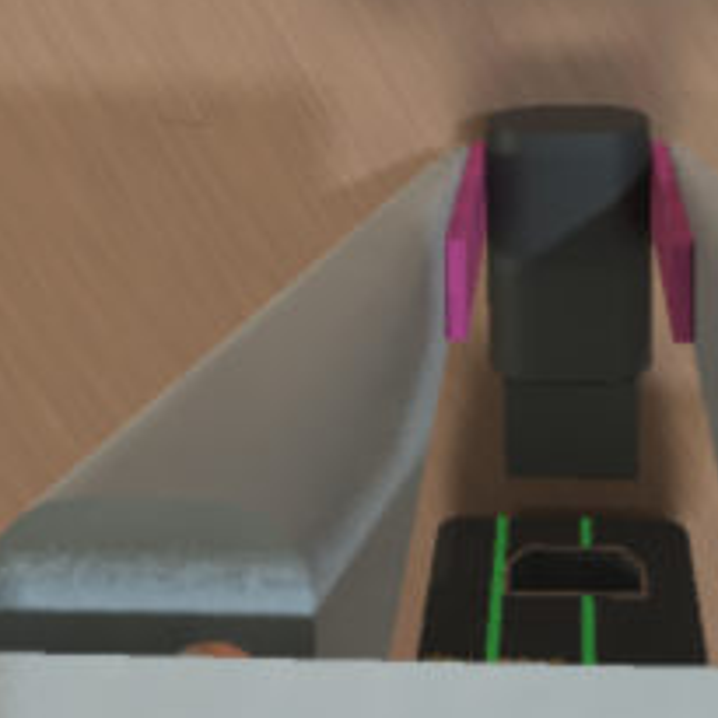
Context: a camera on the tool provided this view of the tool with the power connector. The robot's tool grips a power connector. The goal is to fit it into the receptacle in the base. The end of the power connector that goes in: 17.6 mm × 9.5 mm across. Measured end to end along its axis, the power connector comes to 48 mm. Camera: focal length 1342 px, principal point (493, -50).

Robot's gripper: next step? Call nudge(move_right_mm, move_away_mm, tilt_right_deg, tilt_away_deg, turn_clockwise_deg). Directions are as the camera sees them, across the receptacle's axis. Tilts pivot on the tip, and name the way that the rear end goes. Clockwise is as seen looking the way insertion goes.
nudge(0.2, 0.0, 0, 0, 0)
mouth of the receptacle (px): (574, 570)
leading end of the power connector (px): (572, 461)
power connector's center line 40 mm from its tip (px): (568, 177)
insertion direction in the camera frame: [0.02, 0.99, 0.16]
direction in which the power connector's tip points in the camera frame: [0.02, 0.99, 0.15]
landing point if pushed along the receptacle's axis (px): (572, 570)
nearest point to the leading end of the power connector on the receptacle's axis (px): (573, 461)
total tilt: 0°
